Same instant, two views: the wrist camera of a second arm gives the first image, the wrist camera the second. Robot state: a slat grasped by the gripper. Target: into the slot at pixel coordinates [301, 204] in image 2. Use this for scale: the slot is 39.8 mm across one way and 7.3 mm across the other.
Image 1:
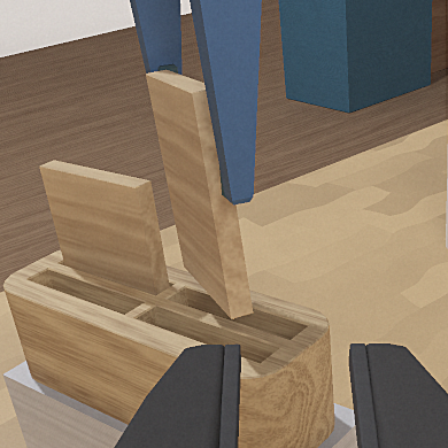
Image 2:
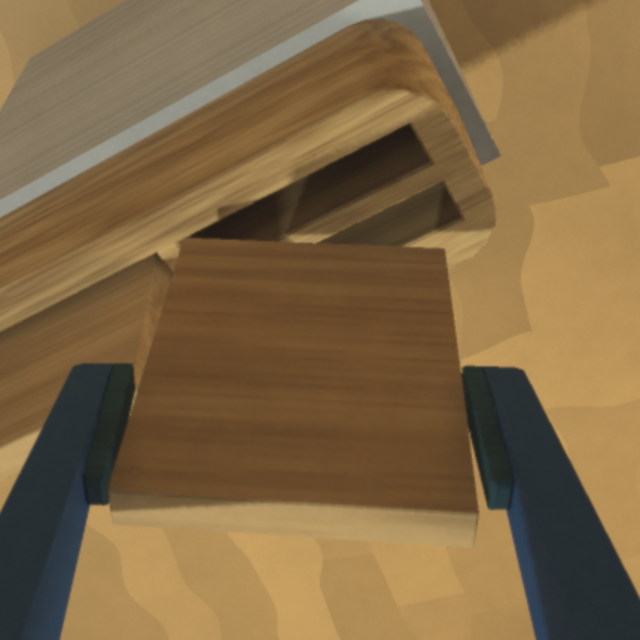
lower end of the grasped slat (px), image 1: (215, 288)
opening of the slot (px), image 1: (234, 310)
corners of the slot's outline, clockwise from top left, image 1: (166, 298), (185, 286), (308, 324), (289, 338)
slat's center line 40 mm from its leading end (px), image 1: (185, 118)
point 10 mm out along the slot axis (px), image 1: (229, 274)
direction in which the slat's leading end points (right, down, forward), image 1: [0.14, 0.87, 0.47]
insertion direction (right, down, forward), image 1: [0.10, 0.84, 0.54]
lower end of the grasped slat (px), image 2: (312, 256)
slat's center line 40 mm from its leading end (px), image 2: (295, 462)
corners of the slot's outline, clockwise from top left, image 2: (177, 242), (409, 124), (431, 163), (202, 276)
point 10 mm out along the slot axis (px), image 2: (303, 239)
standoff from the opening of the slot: 8.1 mm
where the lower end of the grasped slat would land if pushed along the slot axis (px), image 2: (310, 227)
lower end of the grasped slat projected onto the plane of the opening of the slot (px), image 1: (220, 317)
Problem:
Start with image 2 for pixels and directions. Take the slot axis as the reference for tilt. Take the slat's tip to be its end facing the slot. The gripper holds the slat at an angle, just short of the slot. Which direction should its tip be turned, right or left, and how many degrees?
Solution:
Left, 5 degrees
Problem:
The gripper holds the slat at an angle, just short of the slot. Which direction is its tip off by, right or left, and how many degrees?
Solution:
Right, 5 degrees
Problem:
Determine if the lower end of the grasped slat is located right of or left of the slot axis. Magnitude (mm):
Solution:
right, 1.1 mm
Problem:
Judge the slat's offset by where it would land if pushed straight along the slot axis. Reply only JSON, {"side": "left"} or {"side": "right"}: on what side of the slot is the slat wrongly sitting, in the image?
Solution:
{"side": "right"}
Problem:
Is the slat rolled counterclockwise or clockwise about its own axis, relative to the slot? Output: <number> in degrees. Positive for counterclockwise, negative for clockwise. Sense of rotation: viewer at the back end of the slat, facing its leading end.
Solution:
-30
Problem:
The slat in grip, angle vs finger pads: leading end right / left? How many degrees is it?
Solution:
right, 4°
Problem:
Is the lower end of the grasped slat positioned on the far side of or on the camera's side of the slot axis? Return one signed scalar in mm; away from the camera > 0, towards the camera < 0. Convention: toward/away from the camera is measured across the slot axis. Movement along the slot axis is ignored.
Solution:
+4.3
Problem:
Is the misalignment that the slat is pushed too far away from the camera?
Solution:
Yes
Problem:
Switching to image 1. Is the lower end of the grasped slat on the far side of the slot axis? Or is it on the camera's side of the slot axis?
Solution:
camera's side
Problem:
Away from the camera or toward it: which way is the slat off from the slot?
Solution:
toward
